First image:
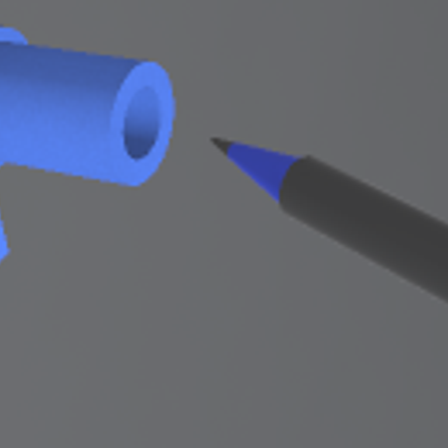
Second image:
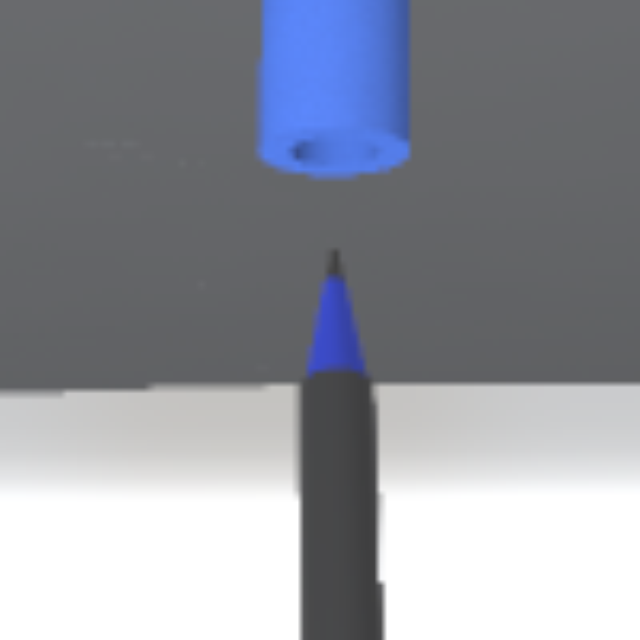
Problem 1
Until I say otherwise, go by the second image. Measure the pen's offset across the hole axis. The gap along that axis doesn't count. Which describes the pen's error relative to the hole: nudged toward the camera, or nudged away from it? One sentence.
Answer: It's nudged toward the camera.
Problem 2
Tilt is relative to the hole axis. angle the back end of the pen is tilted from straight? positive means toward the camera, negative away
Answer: +23°
